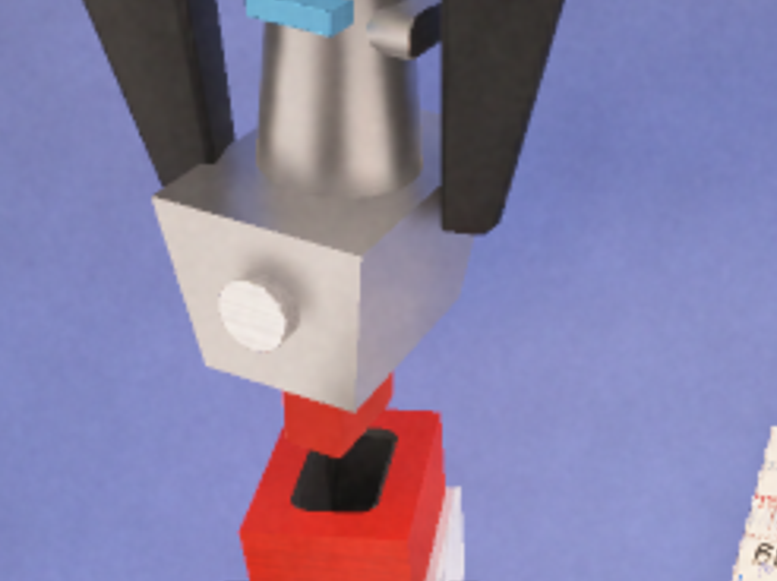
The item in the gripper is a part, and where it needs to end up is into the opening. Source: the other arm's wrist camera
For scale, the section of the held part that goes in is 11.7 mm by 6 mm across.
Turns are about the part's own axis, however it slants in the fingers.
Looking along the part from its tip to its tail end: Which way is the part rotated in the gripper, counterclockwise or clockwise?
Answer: counterclockwise
